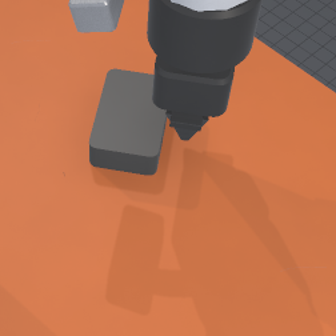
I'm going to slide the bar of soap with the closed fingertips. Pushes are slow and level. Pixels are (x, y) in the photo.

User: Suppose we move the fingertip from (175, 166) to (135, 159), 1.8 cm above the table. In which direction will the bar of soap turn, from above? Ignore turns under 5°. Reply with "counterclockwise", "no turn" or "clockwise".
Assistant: clockwise
